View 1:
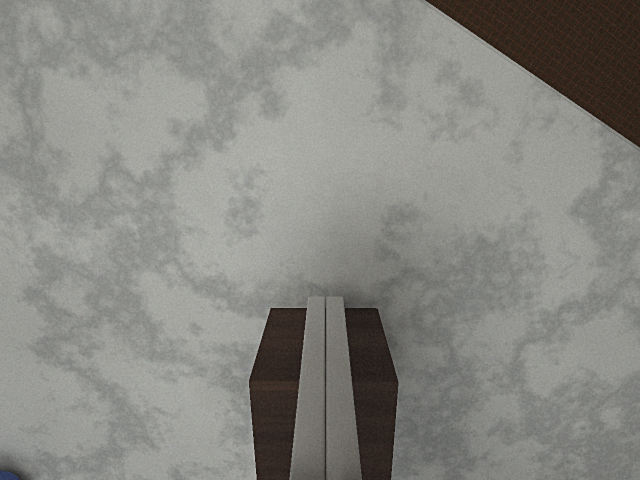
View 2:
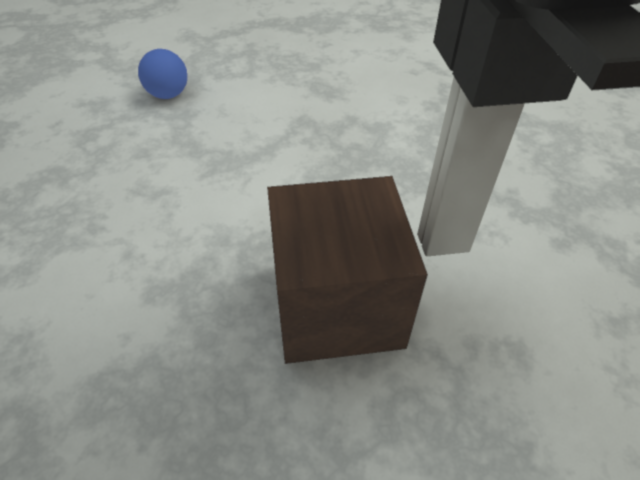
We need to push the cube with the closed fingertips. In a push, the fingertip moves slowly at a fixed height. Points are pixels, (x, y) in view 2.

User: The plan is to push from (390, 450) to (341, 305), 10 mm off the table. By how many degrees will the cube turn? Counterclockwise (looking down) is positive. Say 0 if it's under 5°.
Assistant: 0
